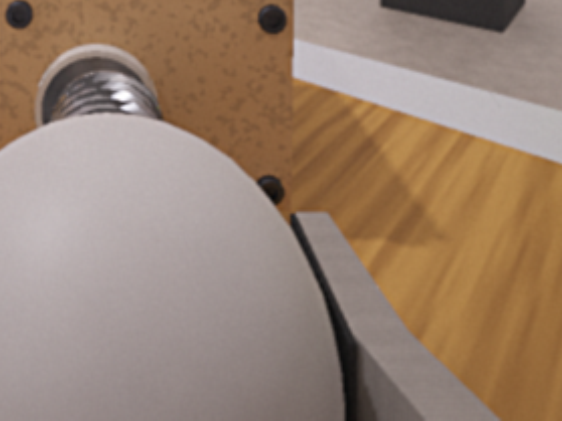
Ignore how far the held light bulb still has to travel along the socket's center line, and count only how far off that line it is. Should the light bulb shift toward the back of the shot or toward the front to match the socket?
Toward the back
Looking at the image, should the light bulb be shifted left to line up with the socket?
Yes
